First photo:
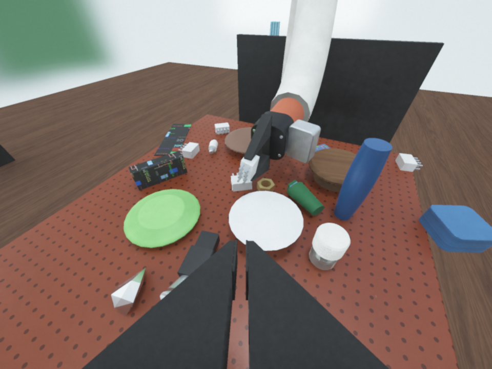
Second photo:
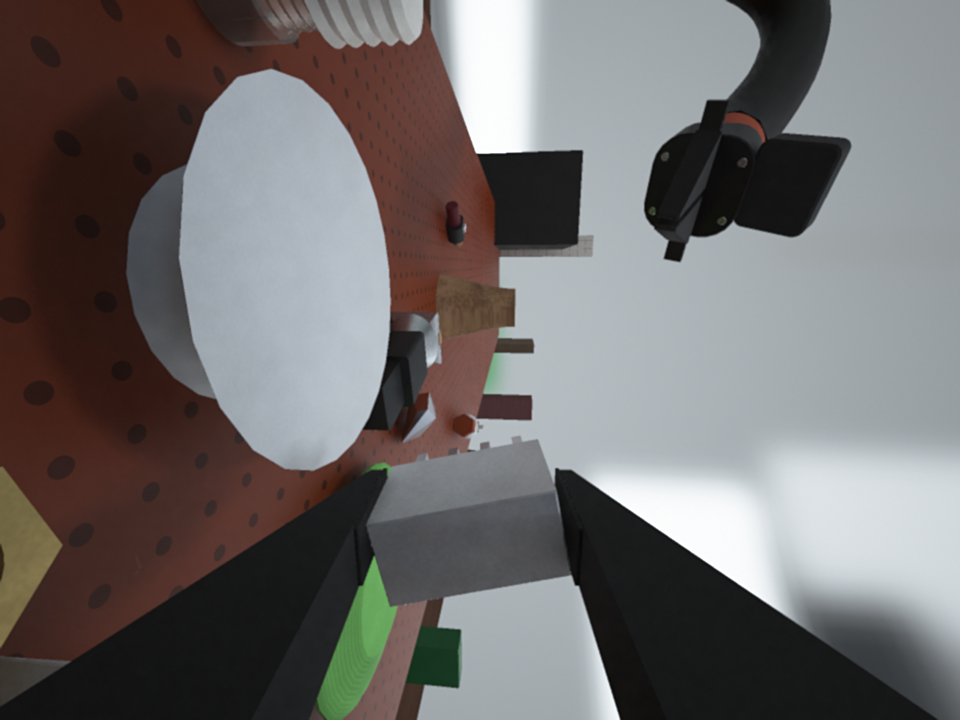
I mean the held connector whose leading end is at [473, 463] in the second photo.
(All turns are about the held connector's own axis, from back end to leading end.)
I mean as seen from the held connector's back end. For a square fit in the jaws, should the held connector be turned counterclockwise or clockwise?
Clockwise
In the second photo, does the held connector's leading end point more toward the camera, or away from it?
Away
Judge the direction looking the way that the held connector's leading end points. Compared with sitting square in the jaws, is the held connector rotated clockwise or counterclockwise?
Counterclockwise
